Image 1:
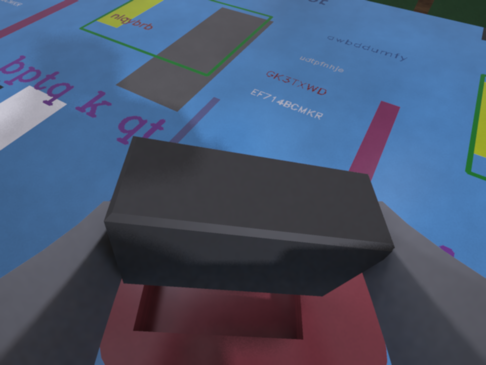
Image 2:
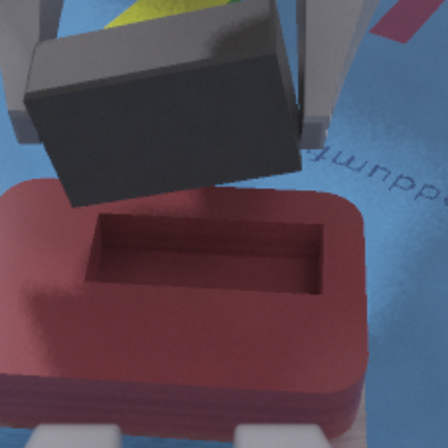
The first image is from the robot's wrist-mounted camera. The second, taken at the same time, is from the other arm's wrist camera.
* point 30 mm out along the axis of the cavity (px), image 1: (211, 262)
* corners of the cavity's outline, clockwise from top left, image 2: (98, 212), (323, 224), (323, 295), (83, 281)
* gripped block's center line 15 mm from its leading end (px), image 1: (245, 225)
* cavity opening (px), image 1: (220, 296)
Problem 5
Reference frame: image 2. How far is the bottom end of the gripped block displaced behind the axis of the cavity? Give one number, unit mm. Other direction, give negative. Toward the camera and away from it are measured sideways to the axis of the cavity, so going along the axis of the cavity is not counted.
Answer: -2.9
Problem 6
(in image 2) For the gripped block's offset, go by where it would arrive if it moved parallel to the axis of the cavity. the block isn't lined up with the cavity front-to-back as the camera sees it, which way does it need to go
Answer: back, away from the camera
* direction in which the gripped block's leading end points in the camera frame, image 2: [0.25, 0.60, 0.76]
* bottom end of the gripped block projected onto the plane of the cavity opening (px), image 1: (233, 285)
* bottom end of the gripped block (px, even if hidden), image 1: (229, 256)
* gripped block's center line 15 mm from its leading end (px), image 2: (165, 100)
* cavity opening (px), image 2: (206, 252)
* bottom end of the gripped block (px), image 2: (187, 164)
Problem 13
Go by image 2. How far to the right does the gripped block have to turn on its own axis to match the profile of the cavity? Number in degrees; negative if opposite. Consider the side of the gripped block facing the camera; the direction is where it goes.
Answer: -2.6
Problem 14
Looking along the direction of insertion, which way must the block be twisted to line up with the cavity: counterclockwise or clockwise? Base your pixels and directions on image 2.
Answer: clockwise
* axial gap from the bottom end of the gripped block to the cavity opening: 25.2 mm
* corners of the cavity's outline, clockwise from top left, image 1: (150, 258), (298, 265), (303, 339), (132, 330)
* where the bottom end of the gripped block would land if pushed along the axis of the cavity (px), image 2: (188, 262)
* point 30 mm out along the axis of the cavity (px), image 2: (207, 133)
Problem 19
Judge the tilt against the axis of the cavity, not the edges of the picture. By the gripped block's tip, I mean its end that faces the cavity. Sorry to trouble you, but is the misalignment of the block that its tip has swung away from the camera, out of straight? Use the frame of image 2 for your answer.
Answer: Yes
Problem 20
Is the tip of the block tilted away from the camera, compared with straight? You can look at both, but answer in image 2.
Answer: Yes
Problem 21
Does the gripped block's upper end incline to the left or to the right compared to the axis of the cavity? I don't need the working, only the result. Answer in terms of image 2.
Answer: left
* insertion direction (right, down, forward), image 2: [0.02, 0.65, 0.76]
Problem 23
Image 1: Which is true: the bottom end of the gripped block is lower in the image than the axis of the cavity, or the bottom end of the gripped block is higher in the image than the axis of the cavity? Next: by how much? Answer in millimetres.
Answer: higher, 3.0 mm
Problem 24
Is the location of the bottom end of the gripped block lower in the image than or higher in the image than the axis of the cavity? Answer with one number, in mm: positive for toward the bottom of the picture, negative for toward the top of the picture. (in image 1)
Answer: -3.0
